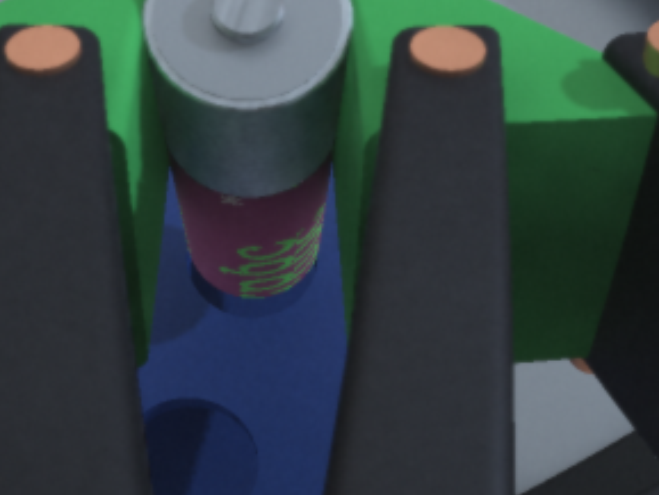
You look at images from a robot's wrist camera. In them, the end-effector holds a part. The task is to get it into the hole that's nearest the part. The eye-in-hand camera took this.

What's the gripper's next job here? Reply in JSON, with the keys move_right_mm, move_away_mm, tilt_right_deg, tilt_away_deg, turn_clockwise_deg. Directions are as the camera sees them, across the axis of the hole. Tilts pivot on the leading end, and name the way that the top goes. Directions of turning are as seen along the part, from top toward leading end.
{"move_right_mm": -0.3, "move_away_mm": -0.1, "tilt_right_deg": 0, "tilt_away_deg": 0, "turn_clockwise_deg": 0}

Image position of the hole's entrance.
(251, 255)

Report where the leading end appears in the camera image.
(253, 236)

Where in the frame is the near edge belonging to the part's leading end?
(255, 299)

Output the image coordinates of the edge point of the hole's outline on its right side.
(317, 252)

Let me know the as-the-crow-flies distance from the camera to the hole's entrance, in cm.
12.7 cm

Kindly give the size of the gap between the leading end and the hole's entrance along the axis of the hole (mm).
7.1 mm

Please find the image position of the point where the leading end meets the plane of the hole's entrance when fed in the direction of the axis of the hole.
(254, 254)
